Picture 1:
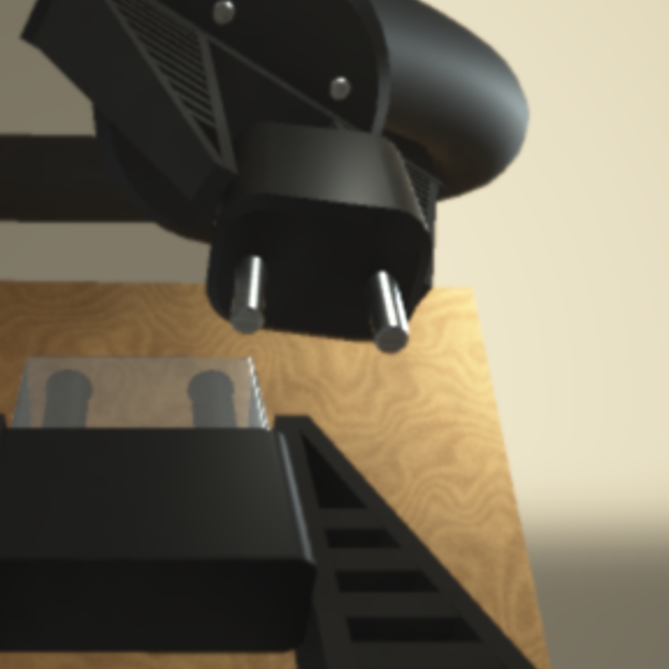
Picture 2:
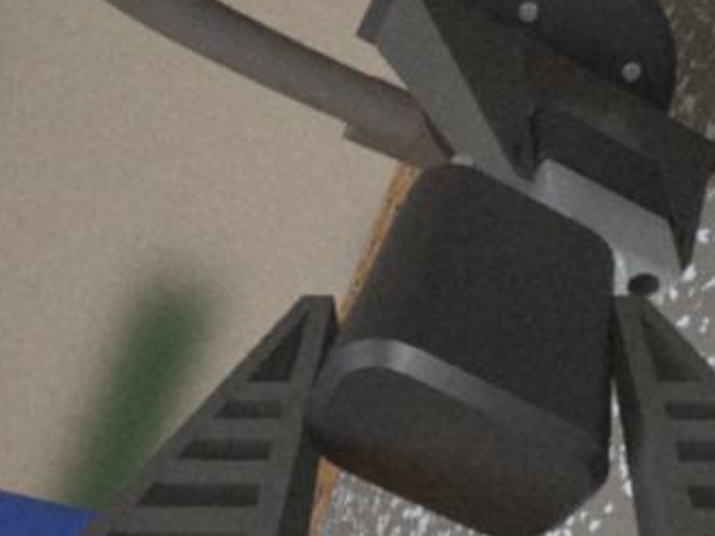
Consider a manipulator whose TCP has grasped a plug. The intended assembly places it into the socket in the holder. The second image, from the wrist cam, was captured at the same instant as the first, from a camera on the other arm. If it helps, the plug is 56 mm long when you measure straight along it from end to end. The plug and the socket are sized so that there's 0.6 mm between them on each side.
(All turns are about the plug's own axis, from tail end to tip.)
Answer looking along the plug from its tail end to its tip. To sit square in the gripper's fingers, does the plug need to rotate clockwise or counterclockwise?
Counterclockwise

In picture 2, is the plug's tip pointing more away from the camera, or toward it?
Away

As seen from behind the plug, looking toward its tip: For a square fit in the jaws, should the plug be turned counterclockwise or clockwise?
Counterclockwise
